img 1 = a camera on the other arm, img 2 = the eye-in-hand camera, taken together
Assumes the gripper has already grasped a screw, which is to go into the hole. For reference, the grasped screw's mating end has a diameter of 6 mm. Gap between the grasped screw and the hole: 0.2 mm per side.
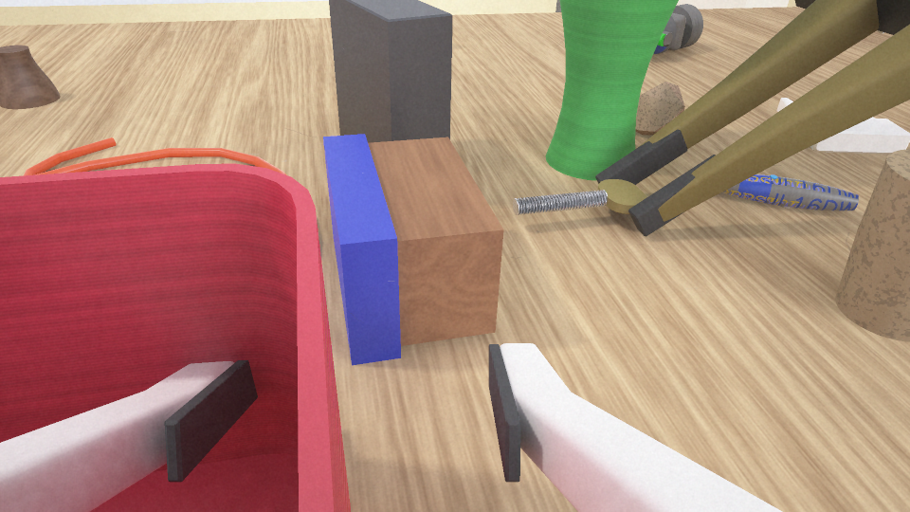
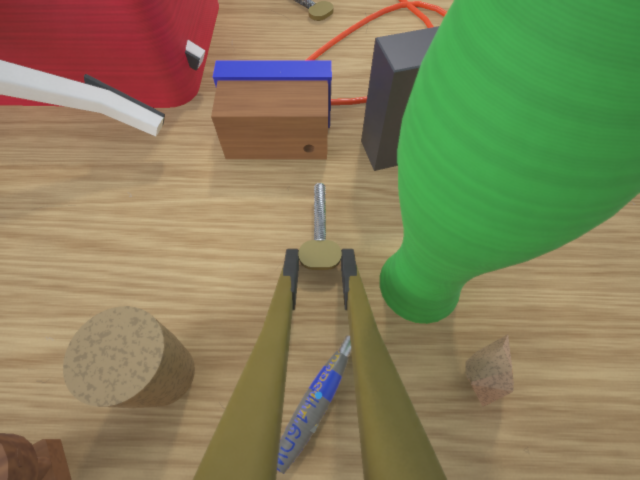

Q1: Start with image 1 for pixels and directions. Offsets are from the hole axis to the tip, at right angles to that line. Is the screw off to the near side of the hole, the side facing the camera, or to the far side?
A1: far
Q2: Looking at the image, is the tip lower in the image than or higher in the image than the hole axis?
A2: Higher
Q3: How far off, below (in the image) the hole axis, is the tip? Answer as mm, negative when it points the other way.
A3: -1
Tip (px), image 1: (515, 206)
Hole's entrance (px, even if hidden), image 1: (453, 216)
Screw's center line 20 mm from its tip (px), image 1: (570, 201)
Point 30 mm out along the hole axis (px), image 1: (541, 207)
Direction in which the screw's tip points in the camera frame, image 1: [-0.97, 0.11, -0.21]
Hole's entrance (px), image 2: (309, 148)
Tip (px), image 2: (319, 185)
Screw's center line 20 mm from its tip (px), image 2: (319, 219)
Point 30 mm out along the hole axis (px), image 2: (308, 194)
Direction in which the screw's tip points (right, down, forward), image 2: [0.00, -0.89, 0.46]
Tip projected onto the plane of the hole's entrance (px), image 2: (319, 151)
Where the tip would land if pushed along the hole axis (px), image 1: (449, 213)
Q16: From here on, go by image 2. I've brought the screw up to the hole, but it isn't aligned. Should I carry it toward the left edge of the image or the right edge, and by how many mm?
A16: The left edge, 6 mm
